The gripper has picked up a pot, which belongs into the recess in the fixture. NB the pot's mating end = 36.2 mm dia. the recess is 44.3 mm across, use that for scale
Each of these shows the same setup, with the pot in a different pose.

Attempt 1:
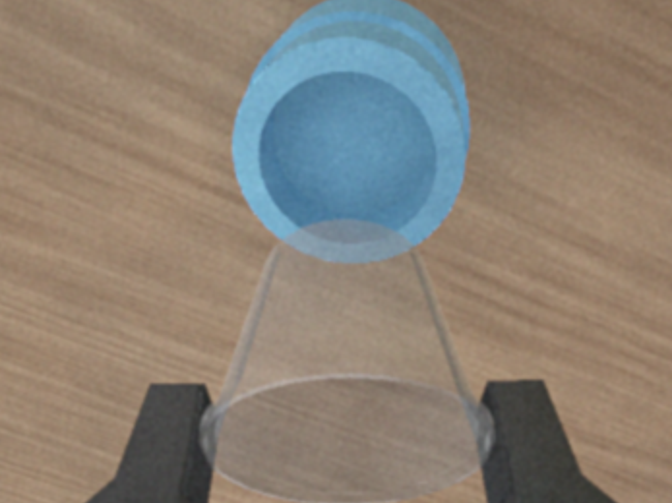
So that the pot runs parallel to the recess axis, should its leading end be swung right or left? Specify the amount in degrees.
9° right
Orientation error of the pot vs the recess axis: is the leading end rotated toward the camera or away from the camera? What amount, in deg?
10° toward
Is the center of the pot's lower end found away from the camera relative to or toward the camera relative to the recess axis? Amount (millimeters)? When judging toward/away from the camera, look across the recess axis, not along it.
13 mm away

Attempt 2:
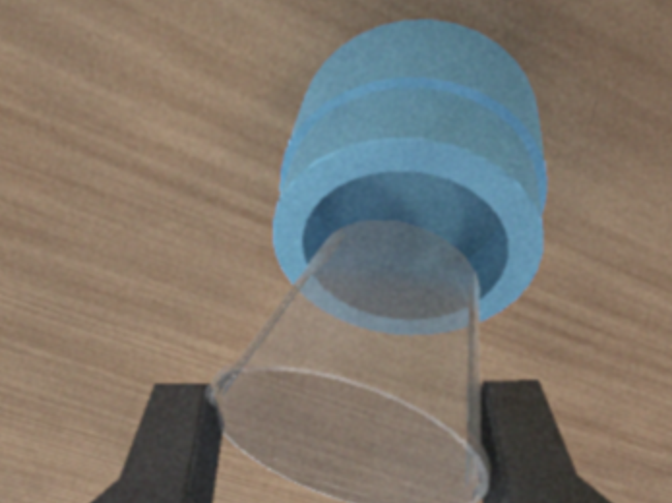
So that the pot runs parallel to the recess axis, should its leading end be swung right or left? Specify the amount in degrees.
9° left
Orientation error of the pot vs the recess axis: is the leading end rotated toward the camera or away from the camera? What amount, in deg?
1° toward
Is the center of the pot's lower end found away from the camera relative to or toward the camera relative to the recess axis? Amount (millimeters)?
5 mm away

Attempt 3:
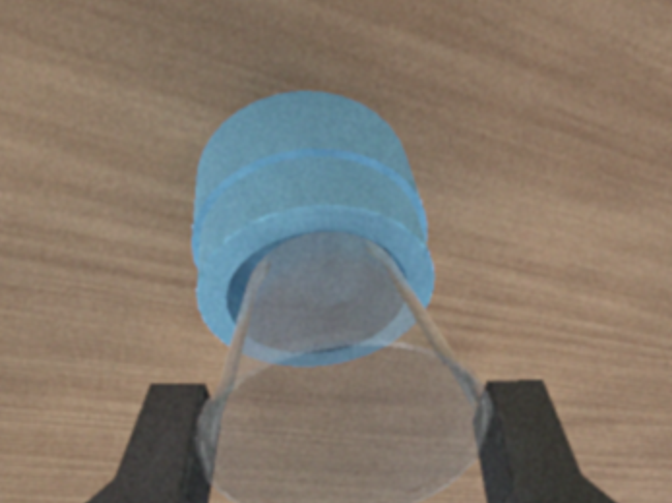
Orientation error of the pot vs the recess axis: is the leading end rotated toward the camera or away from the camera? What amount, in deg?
10° away
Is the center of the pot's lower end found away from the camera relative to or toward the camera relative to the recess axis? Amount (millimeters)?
6 mm toward

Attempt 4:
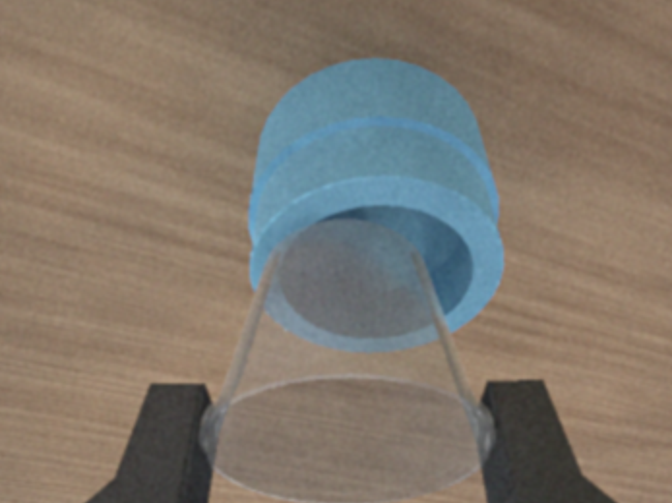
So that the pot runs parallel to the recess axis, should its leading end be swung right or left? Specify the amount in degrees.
0°
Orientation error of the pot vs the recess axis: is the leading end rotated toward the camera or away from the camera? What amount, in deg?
0°
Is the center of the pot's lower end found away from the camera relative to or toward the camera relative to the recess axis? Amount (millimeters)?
3 mm toward

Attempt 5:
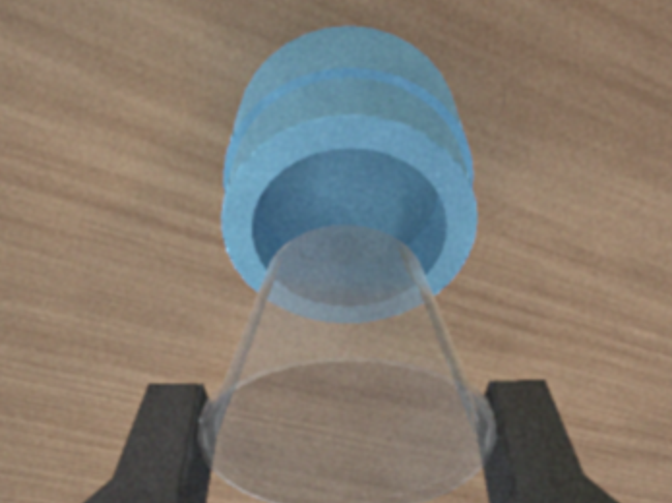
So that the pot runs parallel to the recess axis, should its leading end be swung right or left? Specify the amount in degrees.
0°
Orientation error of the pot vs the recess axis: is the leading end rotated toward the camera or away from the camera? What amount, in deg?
0°
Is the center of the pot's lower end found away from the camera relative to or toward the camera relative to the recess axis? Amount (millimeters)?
8 mm away

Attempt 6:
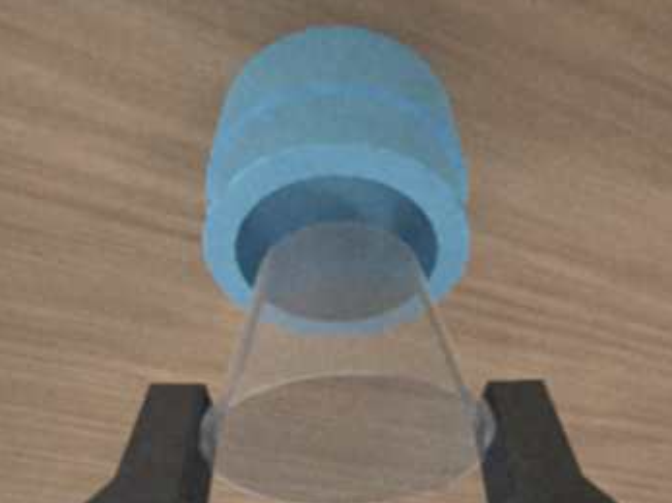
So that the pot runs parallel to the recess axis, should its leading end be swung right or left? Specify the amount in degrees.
2° right
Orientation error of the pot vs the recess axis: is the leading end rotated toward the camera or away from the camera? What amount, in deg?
1° away
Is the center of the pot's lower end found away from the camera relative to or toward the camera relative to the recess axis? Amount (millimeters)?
5 mm away
